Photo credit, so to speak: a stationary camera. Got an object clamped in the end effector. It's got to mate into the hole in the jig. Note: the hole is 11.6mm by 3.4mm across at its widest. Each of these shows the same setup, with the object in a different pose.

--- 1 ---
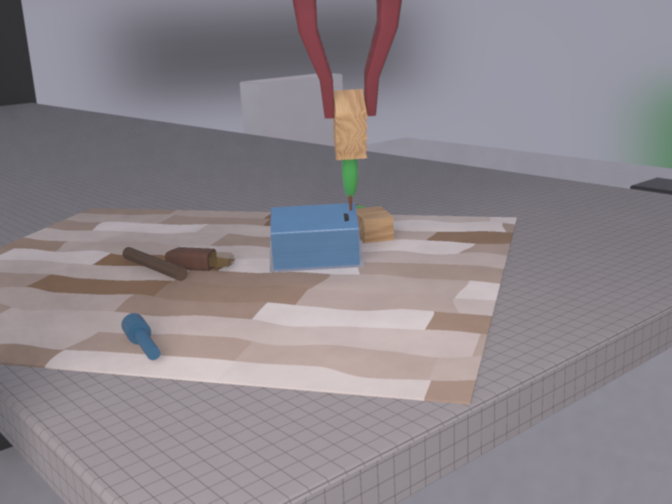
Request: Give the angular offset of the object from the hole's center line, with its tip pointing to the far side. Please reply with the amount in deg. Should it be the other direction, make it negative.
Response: 11
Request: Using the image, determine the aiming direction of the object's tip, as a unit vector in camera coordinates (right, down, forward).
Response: [0.02, 0.71, 0.70]

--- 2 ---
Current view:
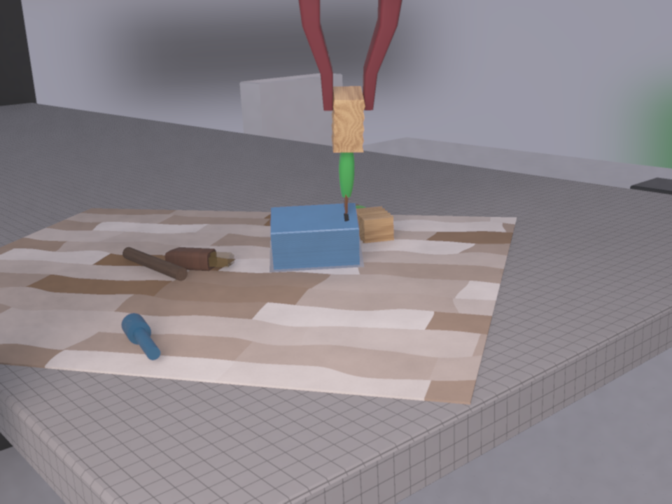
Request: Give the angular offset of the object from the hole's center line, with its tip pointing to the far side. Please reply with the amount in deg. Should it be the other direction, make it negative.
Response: -1
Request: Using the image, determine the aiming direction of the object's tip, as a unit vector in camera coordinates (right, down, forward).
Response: [-0.01, 0.84, 0.55]

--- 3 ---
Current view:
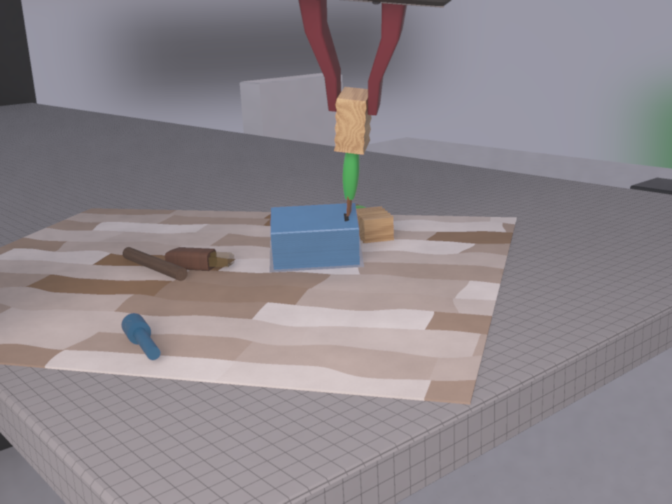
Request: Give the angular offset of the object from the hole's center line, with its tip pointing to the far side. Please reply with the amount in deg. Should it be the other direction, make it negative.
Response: -3
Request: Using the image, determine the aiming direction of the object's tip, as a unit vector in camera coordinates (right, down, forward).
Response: [-0.03, 0.86, 0.51]
